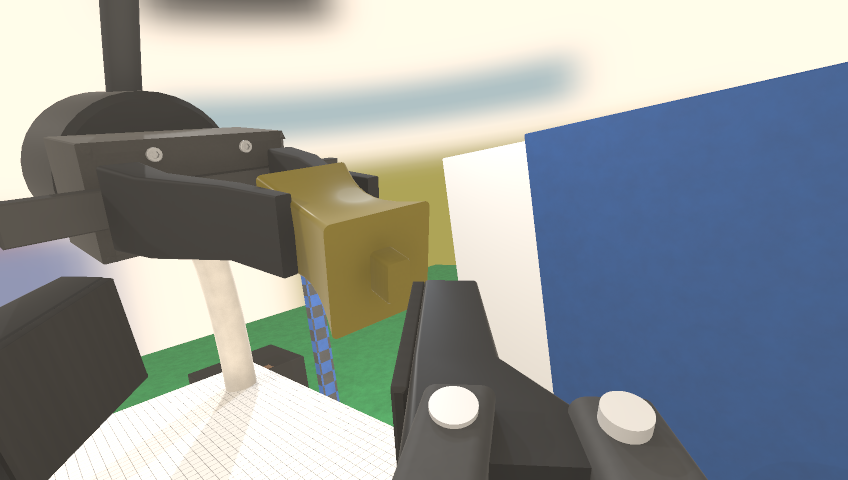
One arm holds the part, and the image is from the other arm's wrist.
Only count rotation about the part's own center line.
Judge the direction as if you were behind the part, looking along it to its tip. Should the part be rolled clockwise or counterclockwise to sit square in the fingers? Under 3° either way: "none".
counterclockwise

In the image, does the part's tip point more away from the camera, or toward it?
toward

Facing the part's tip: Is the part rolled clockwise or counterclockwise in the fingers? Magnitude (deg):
5° counterclockwise

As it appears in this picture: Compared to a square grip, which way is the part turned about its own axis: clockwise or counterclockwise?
counterclockwise

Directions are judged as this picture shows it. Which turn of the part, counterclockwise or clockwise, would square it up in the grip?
clockwise
